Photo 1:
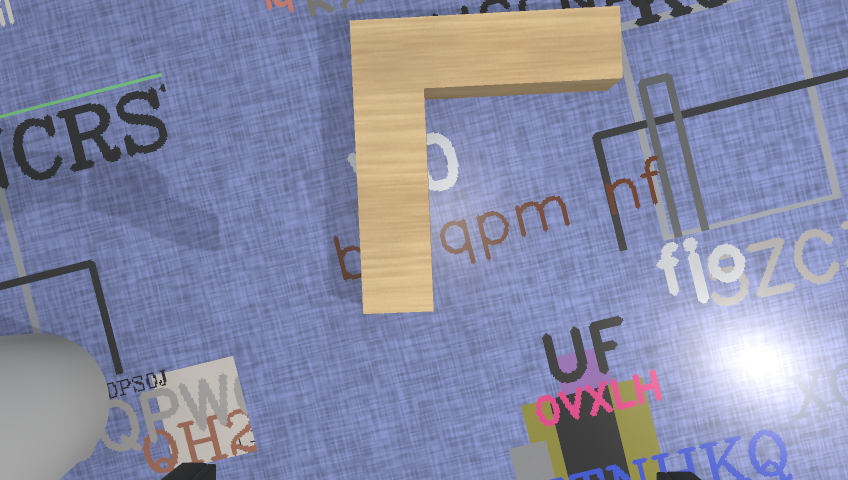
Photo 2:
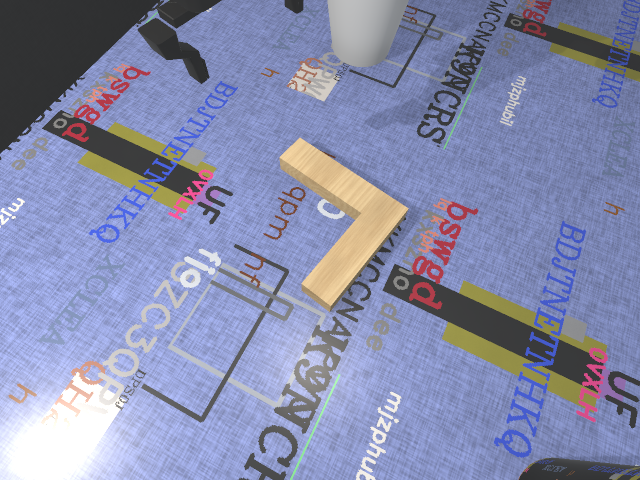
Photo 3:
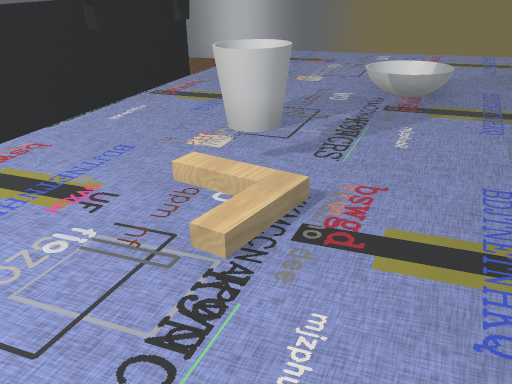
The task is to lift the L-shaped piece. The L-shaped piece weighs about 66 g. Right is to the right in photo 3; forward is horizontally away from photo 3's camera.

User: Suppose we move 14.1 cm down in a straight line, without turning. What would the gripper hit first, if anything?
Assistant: The table
